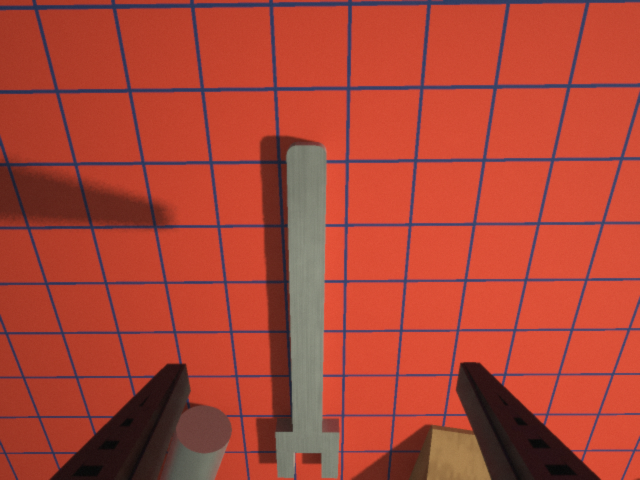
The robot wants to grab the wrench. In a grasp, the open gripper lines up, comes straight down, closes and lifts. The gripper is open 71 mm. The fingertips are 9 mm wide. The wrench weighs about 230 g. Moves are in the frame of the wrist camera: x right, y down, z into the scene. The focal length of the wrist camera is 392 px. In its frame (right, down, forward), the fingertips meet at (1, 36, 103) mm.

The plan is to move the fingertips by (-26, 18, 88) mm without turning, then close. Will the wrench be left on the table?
No

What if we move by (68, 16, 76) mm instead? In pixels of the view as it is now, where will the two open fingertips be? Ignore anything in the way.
(392, 353) and (548, 353)

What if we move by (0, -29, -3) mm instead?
(185, 268) and (461, 267)

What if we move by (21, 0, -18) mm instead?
(258, 407) and (583, 406)

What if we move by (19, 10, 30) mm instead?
(274, 375) and (483, 374)
